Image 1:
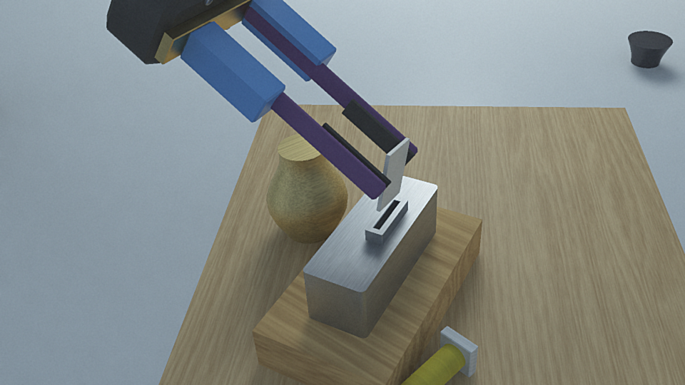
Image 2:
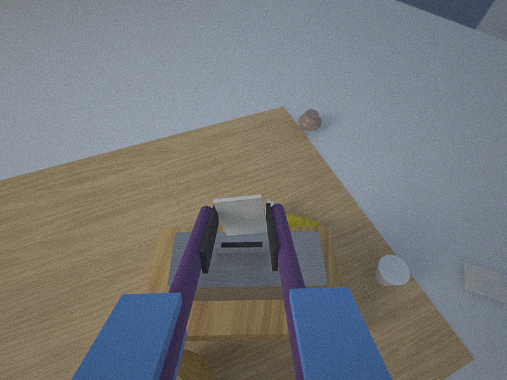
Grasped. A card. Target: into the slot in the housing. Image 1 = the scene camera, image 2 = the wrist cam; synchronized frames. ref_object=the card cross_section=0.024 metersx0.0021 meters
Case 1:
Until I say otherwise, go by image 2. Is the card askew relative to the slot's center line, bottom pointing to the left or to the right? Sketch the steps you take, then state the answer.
Bottom at [247, 232]
30 mm back along its center line: [237, 200]
If it were straight, that would be at [249, 205]
The difference has a component of 11.5 px to the left
At about 2.04 px/mm, that's 11.5 / 2.04 = 5.6 mm
Its top leans asin(5.6 / 30) = 11° that way, so its bottom points to the right
Answer: right
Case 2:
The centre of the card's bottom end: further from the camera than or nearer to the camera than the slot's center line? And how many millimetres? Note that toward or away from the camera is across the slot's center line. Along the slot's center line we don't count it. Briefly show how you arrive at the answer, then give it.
Image 2: bottom at [247, 232], slot at [242, 244]
Image 1: bottom at [388, 201], slot at [386, 214]
Let g be the gap along the axis, d the offset away from image 2's camera, and s the offset to the right in image 2
s ≈ 2.9 mm
In image 2 it looks 6.8 mm out along the axis: 0.4 g + 0.92 d - 0.02 s = 6.8
In image 1 it looks 6.4 mm out along the axis: 0.77 g - 0.31 d - 0.56 s = 6.4
Solving: g = 11.4 mm, d = 2.5 mm
Answer: 2.5 mm further
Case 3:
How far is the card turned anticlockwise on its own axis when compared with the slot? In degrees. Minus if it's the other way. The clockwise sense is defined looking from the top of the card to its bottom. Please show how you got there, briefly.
Across its bottom, its midline runs from [227, 234] to [268, 230]
Matched to the slot, that would run from [227, 234] to [268, 230]
So it's rolled about 0°
Answer: 0
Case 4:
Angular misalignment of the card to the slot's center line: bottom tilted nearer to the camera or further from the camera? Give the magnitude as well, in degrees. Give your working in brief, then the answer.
Bottom at [247, 232]
30 mm back along its center line: [237, 200]
If it were straight, that would be at [249, 205]
The difference has a component of 4.7 px further from the camera
At about 1.73 px/mm, that's 4.7 / 1.73 = 2.7 mm
Its top leans asin(2.7 / 30) = 5° that way, so its bottom points nearer to the camera
Answer: 5 degrees nearer
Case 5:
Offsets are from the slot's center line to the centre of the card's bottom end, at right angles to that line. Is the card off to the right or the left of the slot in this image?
The right
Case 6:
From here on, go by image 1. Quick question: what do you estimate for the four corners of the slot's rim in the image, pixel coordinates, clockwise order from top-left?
[394, 199], [400, 201], [379, 229], [373, 227]
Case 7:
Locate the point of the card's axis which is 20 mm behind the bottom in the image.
[394, 167]
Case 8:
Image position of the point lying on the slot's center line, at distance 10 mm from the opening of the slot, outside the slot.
[386, 199]
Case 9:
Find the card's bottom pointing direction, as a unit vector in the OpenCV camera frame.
[-0.12, 0.85, 0.51]
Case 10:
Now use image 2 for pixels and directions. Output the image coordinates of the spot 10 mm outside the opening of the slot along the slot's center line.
[242, 237]
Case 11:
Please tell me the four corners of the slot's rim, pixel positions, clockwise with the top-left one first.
[221, 242], [262, 241], [263, 246], [221, 247]
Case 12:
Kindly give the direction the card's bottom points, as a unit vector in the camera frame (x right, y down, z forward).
[0.14, 0.64, 0.76]
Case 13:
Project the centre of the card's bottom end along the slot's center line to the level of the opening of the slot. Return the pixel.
[247, 240]
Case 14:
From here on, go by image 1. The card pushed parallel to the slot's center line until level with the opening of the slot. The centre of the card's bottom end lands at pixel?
[388, 218]
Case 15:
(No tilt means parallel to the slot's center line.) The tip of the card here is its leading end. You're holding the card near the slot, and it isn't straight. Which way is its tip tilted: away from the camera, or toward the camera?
toward
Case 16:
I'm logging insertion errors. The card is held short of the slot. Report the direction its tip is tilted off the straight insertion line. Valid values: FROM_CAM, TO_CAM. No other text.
TO_CAM
